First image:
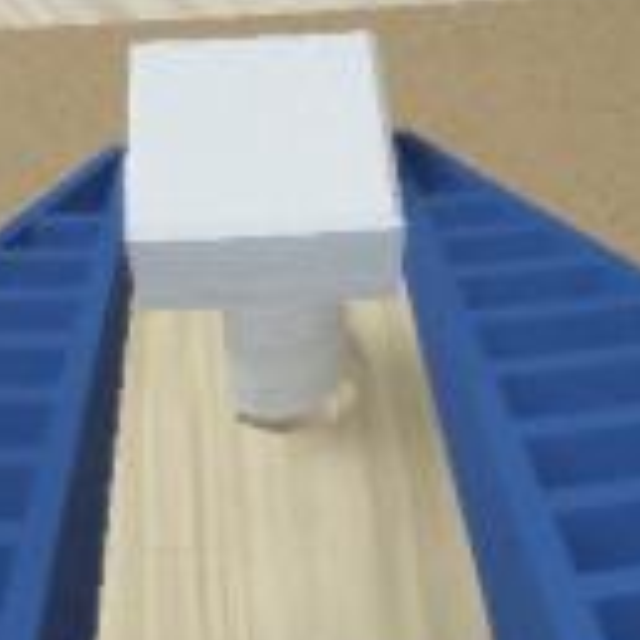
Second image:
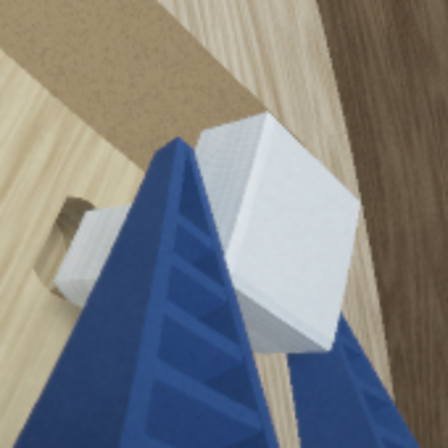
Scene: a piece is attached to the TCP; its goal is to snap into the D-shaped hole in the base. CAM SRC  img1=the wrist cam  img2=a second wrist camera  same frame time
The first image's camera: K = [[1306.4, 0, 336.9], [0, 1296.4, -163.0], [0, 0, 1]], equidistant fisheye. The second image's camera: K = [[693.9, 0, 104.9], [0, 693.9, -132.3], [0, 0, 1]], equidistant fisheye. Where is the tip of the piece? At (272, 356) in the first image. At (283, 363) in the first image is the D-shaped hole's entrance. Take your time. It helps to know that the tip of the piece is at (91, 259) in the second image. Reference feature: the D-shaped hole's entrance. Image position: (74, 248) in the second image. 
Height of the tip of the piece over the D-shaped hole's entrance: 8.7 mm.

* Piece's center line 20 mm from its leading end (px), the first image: (267, 268)
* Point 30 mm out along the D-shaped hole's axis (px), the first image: (277, 233)
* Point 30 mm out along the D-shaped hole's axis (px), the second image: (190, 235)
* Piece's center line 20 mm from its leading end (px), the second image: (172, 252)
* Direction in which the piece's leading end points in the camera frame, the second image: [-0.65, 0.45, 0.61]
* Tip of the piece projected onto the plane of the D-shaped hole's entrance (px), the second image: (61, 261)
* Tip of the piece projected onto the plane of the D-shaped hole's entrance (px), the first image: (274, 389)
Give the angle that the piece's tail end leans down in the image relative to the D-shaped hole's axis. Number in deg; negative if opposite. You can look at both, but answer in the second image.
0
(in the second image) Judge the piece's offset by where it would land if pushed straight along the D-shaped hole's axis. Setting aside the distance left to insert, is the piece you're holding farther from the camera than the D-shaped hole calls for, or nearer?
Nearer
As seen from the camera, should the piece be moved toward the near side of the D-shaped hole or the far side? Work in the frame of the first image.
far
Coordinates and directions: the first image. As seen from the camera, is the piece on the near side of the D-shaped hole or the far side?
near
